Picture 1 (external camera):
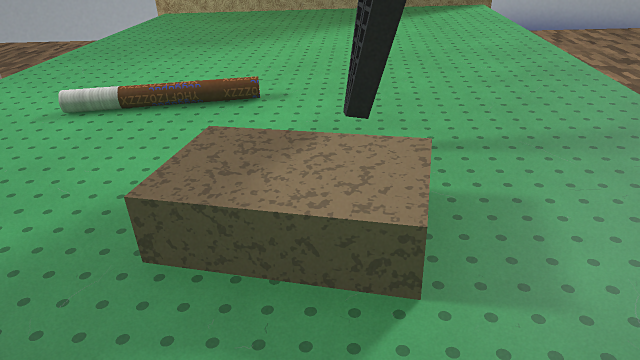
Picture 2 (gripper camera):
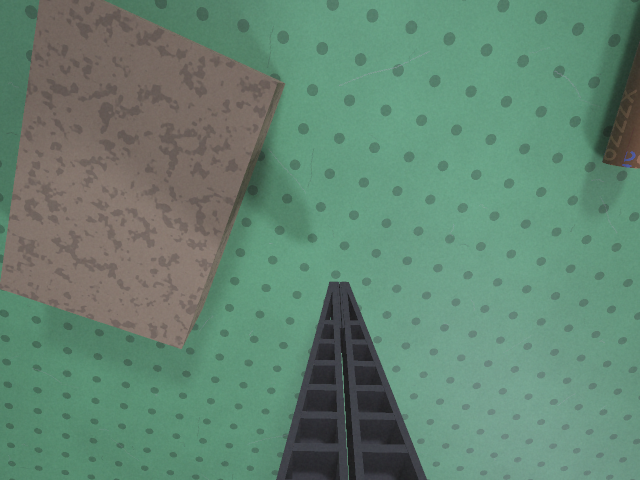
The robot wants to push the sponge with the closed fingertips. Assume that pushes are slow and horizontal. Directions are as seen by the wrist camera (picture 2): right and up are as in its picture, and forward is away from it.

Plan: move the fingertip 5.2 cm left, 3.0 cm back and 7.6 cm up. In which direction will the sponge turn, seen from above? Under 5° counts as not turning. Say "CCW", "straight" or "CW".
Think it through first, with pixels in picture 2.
The push goes from [338, 294] to [173, 61].
In picture 2, it goes mostly up.
The center of mass is at [143, 185]. Projected to the push's height, it's at [137, 188].
The push's line passes right of the center of mass.
Pushing up, right of the center of mass, turns it counterclockwise.
Answer: CCW

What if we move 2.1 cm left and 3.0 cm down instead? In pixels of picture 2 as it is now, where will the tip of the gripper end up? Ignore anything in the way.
[283, 371]
